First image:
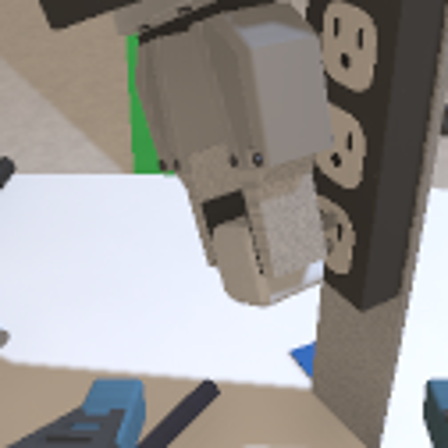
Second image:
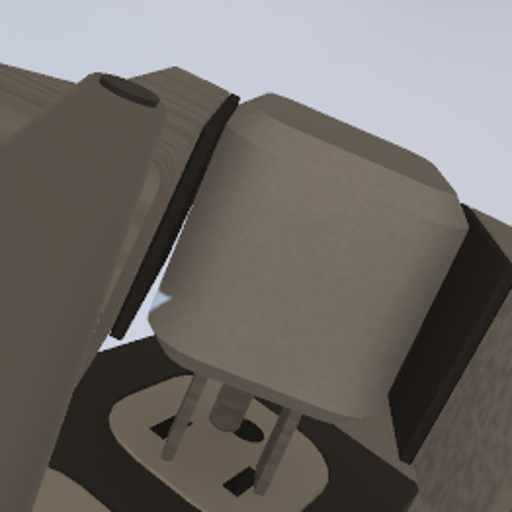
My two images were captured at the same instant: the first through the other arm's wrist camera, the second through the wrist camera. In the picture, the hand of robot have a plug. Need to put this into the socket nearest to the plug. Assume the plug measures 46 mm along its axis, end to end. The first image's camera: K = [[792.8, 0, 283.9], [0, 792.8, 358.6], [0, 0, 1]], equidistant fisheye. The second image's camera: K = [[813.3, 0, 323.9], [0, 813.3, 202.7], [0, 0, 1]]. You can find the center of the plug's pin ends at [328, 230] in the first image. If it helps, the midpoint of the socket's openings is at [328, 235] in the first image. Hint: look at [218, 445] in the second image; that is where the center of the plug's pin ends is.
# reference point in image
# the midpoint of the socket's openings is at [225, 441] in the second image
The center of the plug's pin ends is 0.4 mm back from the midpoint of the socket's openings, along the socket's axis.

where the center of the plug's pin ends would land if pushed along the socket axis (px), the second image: [217, 447]
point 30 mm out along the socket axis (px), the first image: [268, 258]
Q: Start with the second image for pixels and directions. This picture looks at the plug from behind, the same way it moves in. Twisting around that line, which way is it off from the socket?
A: Counterclockwise.
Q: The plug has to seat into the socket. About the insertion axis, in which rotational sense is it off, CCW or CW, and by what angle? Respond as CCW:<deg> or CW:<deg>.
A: CCW:27
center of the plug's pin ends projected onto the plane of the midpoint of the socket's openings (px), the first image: [329, 229]
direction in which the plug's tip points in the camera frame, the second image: [-0.40, 0.89, 0.21]
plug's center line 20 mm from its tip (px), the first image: [289, 246]
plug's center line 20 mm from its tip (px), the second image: [274, 320]
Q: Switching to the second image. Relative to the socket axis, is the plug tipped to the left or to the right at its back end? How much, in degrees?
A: 2° left
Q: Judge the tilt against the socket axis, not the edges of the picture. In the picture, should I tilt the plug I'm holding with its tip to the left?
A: Yes
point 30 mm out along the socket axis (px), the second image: [318, 258]
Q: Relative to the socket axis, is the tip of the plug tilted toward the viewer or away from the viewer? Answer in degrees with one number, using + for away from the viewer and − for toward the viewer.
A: 0
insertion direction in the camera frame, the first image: [0.81, -0.37, 0.46]
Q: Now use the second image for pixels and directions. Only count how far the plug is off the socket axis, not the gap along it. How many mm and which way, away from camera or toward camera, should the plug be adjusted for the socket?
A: 2.4 mm away from the camera.
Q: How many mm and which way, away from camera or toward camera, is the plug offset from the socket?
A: 2.4 mm toward the camera.
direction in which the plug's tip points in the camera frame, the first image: [0.78, -0.40, 0.48]
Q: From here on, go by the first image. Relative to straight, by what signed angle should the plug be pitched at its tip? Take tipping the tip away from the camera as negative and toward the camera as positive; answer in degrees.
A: +2°
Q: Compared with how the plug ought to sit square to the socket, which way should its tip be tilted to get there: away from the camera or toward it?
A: Toward it
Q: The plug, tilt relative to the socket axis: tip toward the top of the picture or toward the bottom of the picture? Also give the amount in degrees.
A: 1° up
